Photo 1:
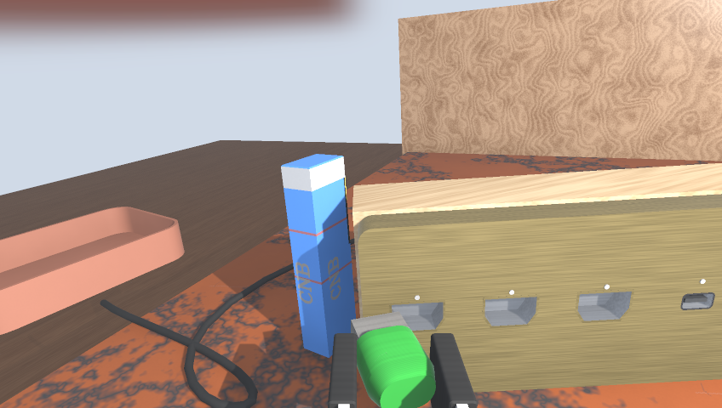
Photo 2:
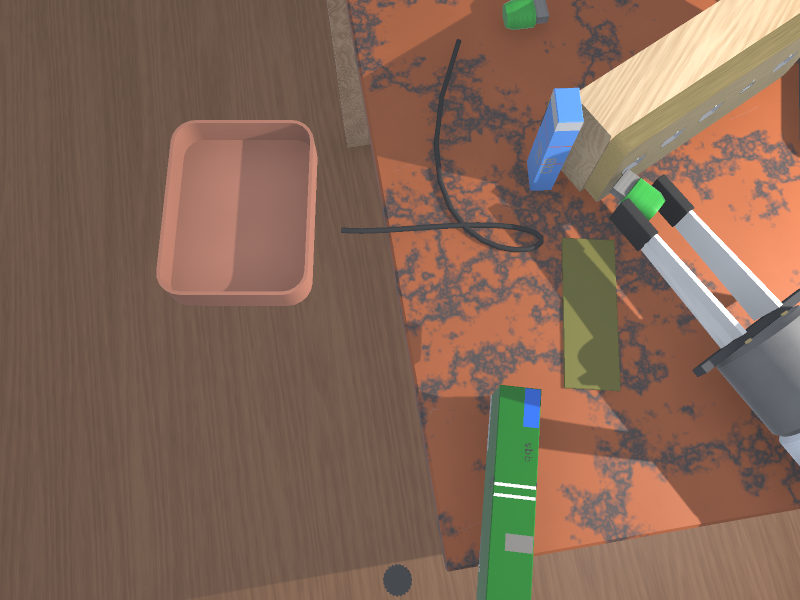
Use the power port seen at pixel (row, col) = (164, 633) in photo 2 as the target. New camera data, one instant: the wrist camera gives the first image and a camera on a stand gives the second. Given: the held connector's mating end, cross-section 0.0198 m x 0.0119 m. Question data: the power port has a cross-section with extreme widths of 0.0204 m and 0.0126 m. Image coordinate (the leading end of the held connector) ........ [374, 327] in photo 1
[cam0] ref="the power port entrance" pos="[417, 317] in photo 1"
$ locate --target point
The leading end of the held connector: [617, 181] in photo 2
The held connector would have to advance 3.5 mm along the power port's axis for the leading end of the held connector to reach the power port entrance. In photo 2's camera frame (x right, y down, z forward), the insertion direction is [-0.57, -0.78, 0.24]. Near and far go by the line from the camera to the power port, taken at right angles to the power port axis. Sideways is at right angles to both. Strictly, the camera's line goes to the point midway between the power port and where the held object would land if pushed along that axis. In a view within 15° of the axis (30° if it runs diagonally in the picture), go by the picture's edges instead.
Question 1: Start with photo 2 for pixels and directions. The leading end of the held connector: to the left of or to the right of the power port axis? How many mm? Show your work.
Tip at [617, 181], power port at [633, 164]
Gap along the axis ≈ 3.5 mm
Pushed straight in, it lands at [613, 178]
Its miss has a component of 23.3 px to the left
Scale that way ≈ 1.49 px/mm
Offset = 23.3 / 1.49 = 15.6 mm
Answer: 15.6 mm left
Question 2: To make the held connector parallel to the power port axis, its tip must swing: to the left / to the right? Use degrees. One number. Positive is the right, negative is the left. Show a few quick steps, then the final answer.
Tip at [617, 181]
30 mm back along its center line: [651, 207]
If it were straight, that would be at [644, 213]
The difference has a component of 8.9 px to the right
At about 1.5 px/mm, that's 8.9 / 1.5 = 5.9 mm
Its back end leans asin(5.9 / 30) = 11° that way, so its tip points to the left
Answer: 11
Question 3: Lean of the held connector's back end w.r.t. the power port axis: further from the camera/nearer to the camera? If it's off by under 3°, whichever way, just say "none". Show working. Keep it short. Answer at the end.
If it were straight, the held connector would be seen about 80° from end-on
It's seen about 92° from end-on
Its back end leans 92 - 80 = 12° further from the camera, so its tip points nearer to the camera
Answer: Further
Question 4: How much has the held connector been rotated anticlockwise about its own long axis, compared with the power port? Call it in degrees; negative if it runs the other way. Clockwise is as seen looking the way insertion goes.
-4
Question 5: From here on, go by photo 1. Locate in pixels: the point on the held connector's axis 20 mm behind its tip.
[392, 362]
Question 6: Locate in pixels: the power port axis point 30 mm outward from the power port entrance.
[429, 368]
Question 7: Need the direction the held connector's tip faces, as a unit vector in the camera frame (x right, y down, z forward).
[-0.29, -0.36, 0.89]
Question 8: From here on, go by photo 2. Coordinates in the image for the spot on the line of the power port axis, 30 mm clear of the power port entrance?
[660, 195]
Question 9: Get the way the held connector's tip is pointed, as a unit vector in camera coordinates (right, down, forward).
[-0.77, -0.62, 0.11]
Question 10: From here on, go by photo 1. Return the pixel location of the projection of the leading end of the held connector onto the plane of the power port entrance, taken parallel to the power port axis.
[374, 322]
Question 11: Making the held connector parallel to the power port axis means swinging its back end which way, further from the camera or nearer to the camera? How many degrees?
6° nearer
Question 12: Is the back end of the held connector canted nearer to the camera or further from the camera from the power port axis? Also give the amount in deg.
6° further
